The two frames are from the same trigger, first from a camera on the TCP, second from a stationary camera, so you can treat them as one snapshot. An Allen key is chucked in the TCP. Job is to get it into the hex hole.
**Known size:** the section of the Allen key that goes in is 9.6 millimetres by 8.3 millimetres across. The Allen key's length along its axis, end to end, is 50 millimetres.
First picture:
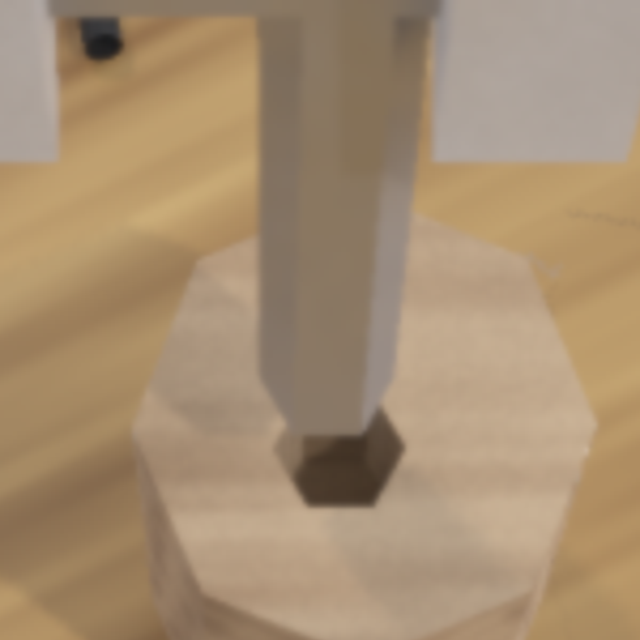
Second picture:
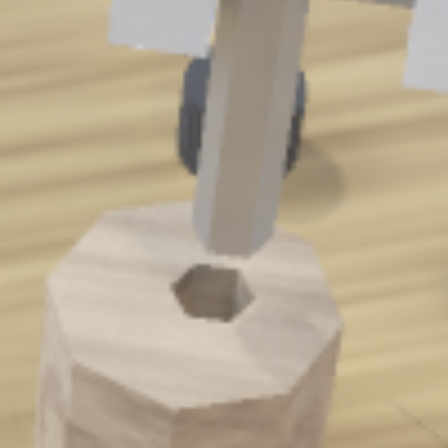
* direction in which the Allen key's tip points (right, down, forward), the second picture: [-0.01, 0.60, 0.80]
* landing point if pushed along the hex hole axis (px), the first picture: (322, 449)
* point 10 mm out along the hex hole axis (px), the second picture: (220, 232)
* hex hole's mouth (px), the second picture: (212, 292)
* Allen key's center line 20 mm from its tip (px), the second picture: (248, 111)
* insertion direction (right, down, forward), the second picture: [-0.01, 0.63, 0.77]
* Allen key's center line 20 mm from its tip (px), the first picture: (335, 208)
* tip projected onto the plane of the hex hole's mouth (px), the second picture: (223, 294)
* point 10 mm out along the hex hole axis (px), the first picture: (344, 382)
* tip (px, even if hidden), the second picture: (232, 233)
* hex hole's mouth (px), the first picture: (339, 448)

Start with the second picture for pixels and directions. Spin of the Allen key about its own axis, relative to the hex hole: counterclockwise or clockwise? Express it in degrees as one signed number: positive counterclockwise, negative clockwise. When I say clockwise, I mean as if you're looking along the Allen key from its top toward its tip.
0
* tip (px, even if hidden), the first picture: (326, 382)

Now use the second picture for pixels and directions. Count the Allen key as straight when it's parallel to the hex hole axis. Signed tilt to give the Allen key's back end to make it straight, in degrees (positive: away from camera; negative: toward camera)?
+3°

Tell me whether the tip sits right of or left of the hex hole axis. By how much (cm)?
0.13 cm right
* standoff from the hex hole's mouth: 1.01 cm

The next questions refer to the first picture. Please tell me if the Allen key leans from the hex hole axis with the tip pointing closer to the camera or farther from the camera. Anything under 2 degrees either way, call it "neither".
closer

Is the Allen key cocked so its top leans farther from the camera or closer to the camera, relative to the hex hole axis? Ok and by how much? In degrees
3 degrees farther
